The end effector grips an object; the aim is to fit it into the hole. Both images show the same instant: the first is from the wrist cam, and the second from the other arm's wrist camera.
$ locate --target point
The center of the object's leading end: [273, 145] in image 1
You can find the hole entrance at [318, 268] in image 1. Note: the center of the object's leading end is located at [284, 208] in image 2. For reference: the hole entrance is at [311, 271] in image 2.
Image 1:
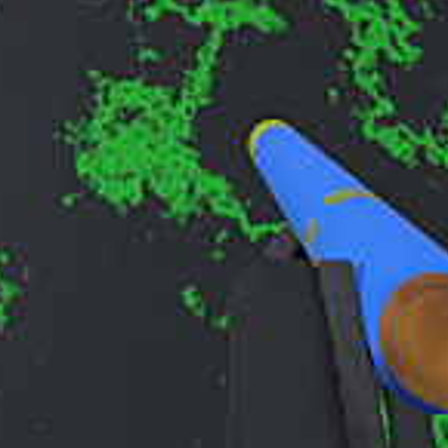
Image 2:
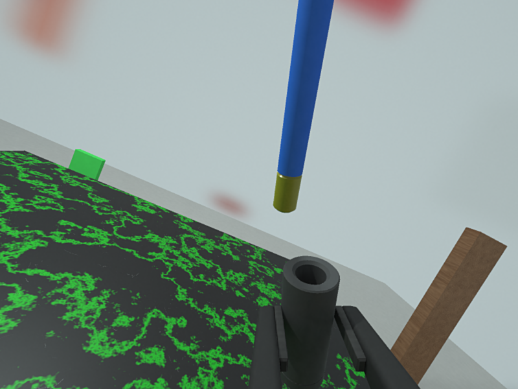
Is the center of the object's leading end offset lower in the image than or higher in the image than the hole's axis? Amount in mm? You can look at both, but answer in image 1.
Higher, 20 mm
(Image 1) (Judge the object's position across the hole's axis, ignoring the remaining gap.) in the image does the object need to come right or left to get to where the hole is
right
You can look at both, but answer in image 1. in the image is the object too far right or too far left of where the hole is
too far left
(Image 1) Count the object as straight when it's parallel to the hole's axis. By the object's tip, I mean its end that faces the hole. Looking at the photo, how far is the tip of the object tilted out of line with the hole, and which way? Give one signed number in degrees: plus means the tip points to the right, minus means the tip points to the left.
-4°
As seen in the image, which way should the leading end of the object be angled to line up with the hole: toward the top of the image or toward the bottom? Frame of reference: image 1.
bottom
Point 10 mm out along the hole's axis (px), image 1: [321, 270]
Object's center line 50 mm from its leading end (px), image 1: [303, 180]
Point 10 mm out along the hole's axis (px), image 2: [314, 243]
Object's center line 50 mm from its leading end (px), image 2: [308, 51]
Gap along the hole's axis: 13 mm
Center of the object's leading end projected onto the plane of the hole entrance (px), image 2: [282, 238]
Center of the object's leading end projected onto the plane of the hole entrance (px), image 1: [272, 150]
